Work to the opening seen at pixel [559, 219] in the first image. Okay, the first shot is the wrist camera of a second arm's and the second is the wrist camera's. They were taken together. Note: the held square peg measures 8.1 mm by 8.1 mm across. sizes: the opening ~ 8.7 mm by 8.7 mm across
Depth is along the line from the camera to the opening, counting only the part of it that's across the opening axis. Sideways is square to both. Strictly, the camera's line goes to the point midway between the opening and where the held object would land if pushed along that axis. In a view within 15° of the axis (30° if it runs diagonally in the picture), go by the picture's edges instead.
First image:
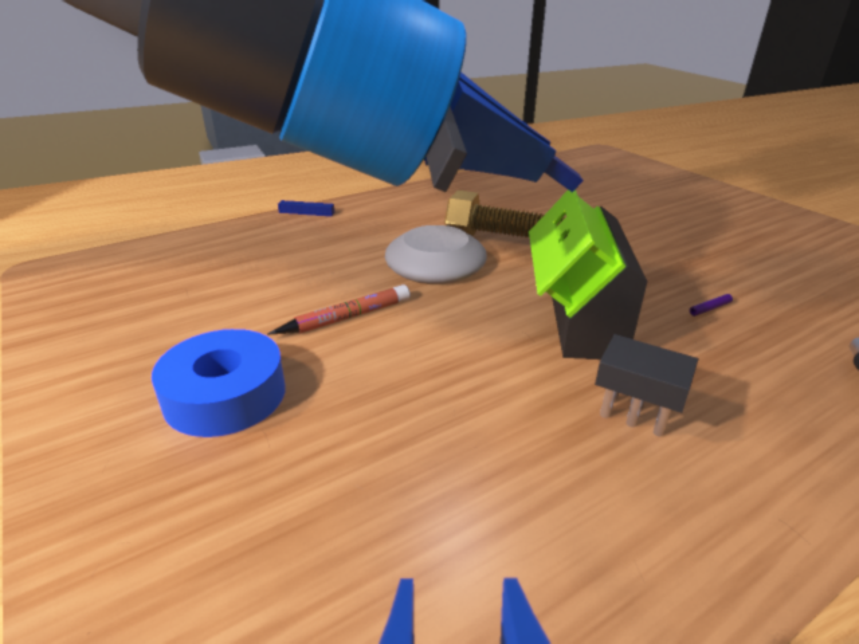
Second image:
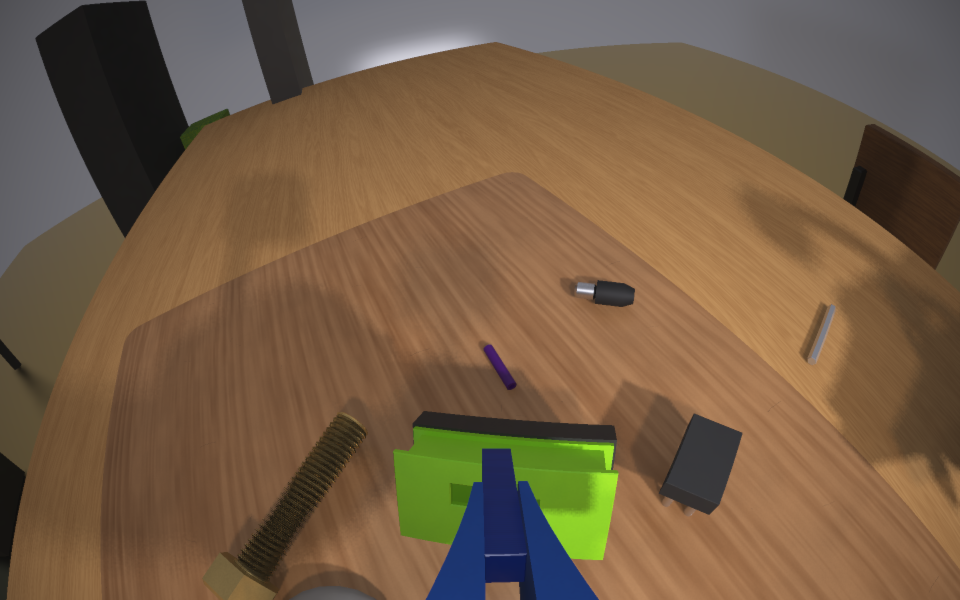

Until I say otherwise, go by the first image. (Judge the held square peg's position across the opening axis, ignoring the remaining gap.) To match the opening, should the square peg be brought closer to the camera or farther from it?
Farther
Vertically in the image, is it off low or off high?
High
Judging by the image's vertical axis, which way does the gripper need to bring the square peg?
Down
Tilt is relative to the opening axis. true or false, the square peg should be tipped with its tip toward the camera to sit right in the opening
true
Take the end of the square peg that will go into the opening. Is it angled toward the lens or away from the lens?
Away from the lens
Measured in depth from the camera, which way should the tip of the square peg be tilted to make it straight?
Toward the camera
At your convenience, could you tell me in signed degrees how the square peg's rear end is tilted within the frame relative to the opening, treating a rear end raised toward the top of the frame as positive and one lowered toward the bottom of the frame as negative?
-3°
